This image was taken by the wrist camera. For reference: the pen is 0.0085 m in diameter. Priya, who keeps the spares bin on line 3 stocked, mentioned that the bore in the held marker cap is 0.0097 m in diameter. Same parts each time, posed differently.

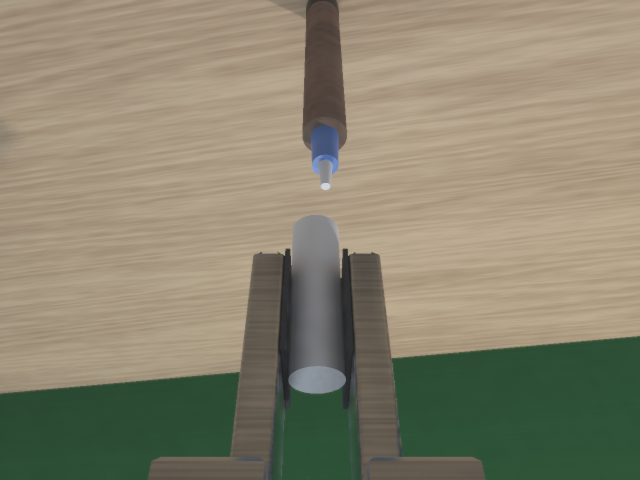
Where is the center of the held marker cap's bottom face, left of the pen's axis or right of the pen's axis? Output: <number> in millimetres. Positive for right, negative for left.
-2.8
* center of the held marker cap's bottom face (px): [315, 230]

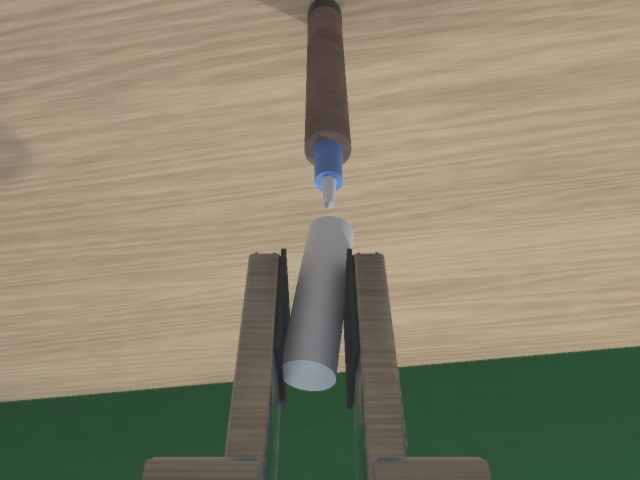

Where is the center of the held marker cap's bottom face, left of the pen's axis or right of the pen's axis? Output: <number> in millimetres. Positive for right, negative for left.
0.3
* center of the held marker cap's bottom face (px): [331, 232]

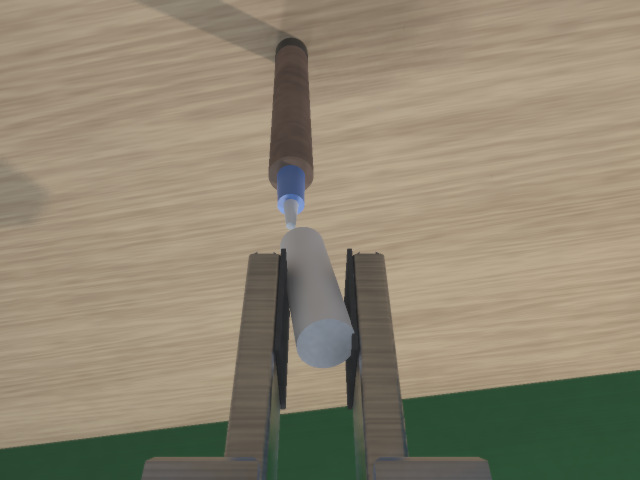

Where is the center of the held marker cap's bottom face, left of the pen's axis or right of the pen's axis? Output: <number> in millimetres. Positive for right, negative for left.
2.8
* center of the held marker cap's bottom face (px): [301, 246]

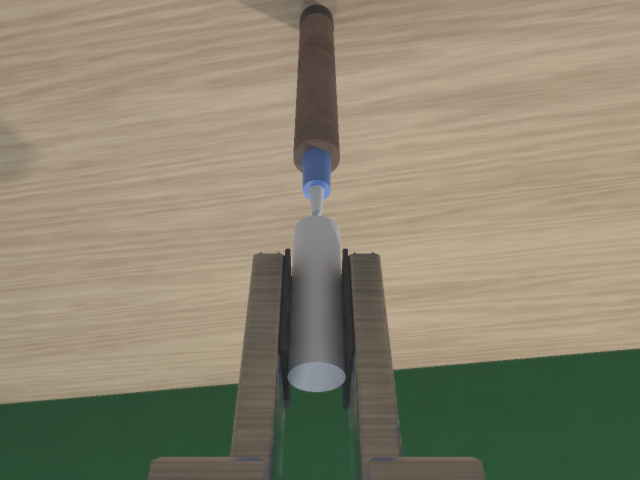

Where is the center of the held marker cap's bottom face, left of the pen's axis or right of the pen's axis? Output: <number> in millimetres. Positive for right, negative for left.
0.0
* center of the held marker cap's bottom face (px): [316, 231]

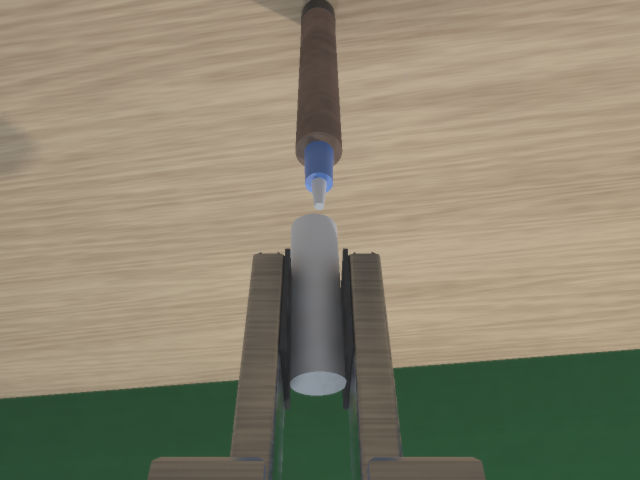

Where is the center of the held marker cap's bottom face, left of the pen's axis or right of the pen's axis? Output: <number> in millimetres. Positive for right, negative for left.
-1.3
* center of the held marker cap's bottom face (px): [313, 228]

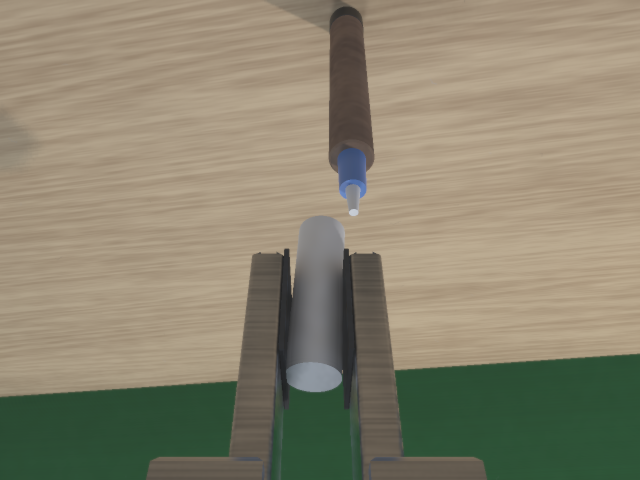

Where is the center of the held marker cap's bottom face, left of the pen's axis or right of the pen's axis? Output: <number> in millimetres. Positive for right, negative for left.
-8.3
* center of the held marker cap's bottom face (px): [322, 231]

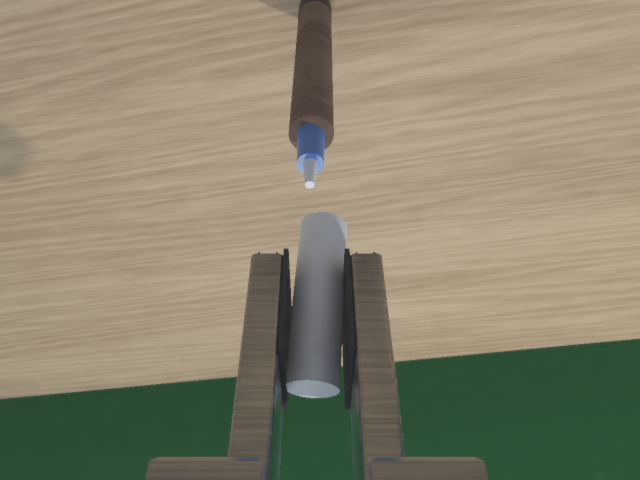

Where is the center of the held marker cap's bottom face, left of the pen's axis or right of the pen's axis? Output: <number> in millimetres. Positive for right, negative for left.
3.9
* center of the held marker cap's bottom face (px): [323, 225]

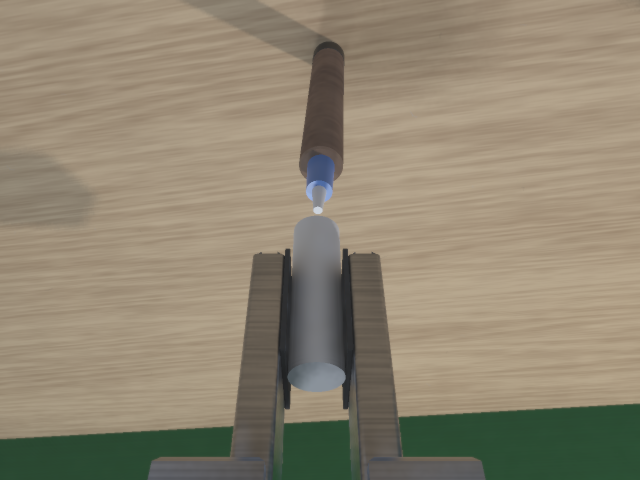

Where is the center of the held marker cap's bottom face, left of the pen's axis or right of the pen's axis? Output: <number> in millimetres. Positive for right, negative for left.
0.1
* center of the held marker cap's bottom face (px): [316, 231]
